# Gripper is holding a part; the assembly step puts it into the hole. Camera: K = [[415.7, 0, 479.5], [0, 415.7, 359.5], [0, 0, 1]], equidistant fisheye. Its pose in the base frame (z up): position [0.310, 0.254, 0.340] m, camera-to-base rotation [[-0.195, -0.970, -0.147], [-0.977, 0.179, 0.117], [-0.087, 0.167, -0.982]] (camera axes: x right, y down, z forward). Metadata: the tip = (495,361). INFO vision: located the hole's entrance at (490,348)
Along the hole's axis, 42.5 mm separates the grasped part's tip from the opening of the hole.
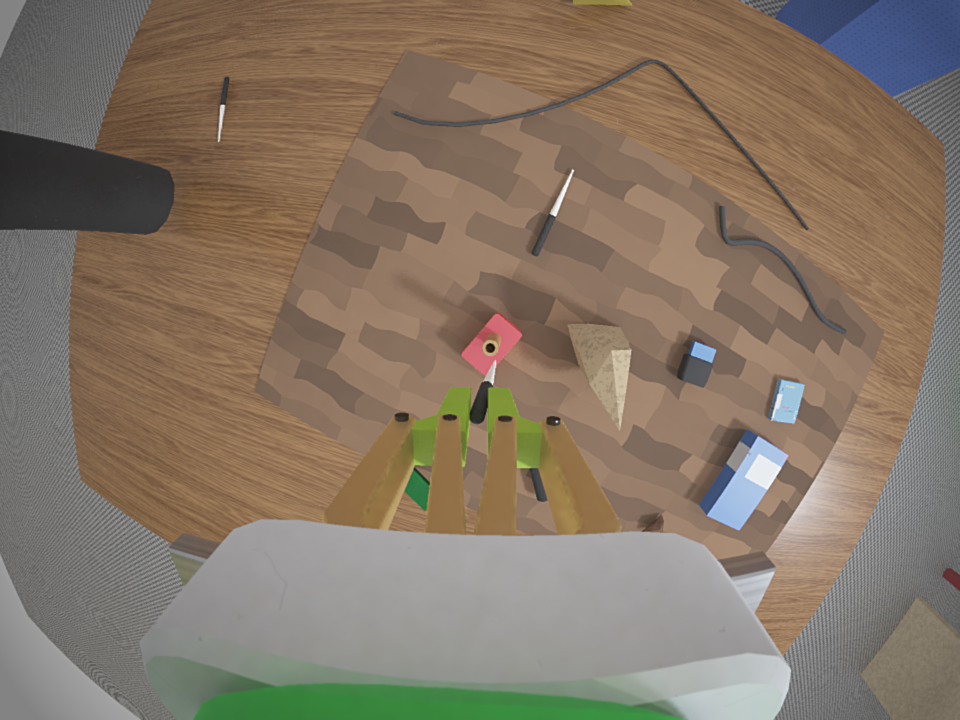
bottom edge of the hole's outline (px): (490,353)
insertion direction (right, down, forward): [0.09, -0.17, 0.98]
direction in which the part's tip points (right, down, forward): [0.12, -0.27, 0.96]
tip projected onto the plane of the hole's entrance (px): (498,350)
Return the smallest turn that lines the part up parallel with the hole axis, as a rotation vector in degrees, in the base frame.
[3, 5, 0]
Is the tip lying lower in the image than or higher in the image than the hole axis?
lower
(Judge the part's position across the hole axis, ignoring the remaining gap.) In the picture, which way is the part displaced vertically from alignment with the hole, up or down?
Down
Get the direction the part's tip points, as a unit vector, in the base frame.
[0.09, -0.06, -0.99]
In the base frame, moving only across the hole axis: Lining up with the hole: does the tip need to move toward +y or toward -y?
+y
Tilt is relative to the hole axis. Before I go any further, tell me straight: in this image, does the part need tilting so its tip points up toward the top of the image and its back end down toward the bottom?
No
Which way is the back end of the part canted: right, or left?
It's canted left.
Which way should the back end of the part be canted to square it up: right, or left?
It should be canted right.
